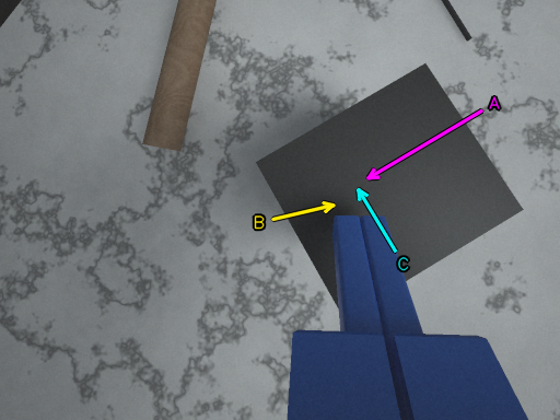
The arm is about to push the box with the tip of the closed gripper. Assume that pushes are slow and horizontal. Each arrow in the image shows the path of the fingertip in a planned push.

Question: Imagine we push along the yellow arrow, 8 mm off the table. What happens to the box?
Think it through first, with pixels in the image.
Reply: The push goes from [273, 219] to [333, 205].
In the image, it goes mostly right.
The center of mass is at [362, 181]. Projected to the push's height, it's at [351, 180].
The push's line passes below the center of mass.
Pushing right, below the center of mass, turns it counterclockwise.
Answer: It slides, and turns counterclockwise by about 15° (seen from above).
